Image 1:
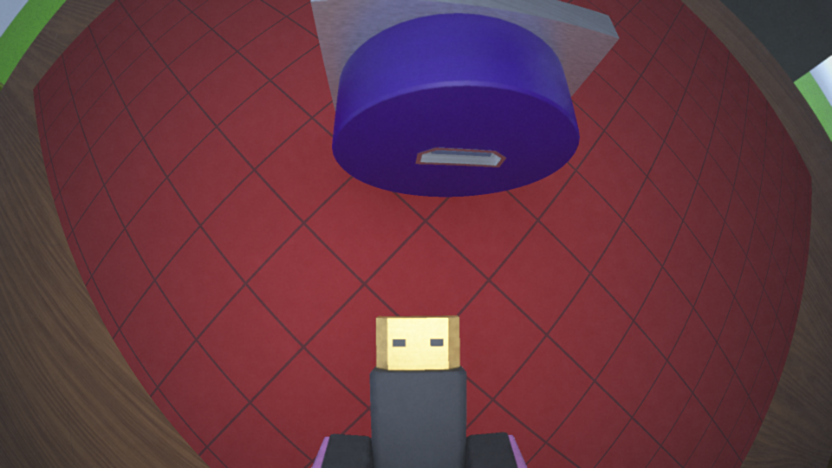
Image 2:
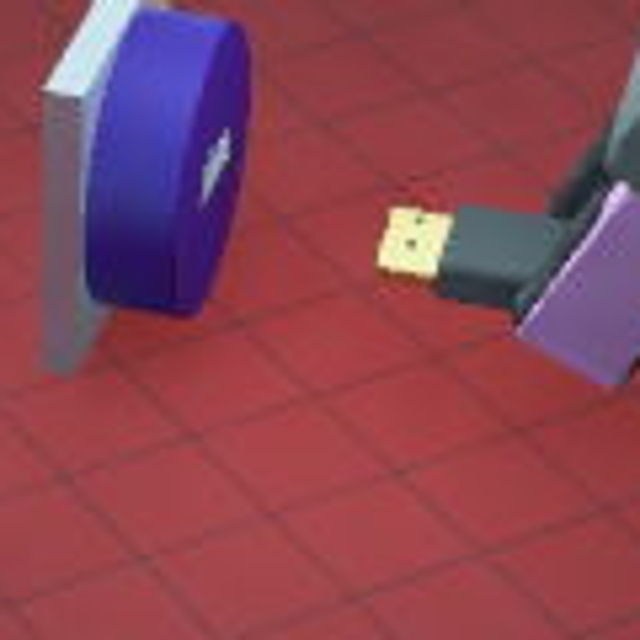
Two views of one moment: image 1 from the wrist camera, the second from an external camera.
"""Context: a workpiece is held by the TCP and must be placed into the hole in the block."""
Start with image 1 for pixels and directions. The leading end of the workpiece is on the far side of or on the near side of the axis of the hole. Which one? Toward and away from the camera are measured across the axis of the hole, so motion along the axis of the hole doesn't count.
Far side
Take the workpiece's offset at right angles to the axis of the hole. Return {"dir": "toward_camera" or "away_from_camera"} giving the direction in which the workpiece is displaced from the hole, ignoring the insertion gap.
{"dir": "away_from_camera"}
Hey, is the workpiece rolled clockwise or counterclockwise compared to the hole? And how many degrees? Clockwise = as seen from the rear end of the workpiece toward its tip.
Counterclockwise, 5°
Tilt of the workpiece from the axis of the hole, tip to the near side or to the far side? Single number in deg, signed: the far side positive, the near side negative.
0
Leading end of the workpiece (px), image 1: (417, 316)
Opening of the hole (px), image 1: (462, 157)
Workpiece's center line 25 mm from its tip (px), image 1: (419, 452)
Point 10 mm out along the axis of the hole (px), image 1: (465, 209)
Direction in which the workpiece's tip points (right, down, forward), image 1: [-0.01, -0.98, 0.21]
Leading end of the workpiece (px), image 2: (386, 239)
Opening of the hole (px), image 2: (215, 163)
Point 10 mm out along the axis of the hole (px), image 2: (280, 175)
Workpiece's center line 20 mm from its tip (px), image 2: (521, 263)
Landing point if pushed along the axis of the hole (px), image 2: (200, 206)
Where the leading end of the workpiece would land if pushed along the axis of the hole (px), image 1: (416, 161)
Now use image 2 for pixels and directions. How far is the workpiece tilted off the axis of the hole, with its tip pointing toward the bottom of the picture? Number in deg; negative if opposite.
0
